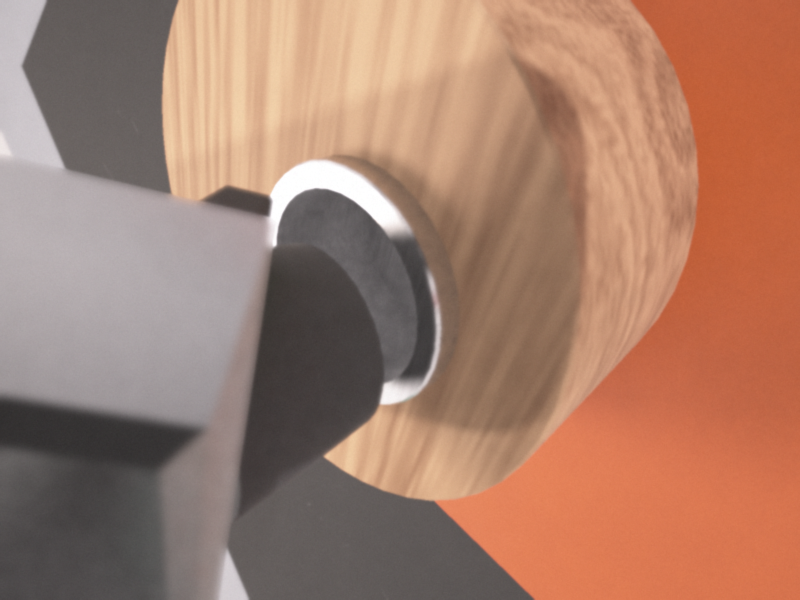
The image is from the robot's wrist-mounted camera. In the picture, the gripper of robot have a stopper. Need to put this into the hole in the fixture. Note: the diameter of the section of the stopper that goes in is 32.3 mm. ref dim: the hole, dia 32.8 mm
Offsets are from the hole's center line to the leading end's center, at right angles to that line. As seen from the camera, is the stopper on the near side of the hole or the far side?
far
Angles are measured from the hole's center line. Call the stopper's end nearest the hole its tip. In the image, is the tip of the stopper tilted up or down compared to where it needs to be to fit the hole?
down
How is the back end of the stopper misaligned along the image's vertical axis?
Tilted up
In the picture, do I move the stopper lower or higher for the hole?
Move it higher in the picture.
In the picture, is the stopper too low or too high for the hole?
It's too low in the picture.
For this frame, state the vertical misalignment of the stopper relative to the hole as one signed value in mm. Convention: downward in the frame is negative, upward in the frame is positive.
-5.2 mm
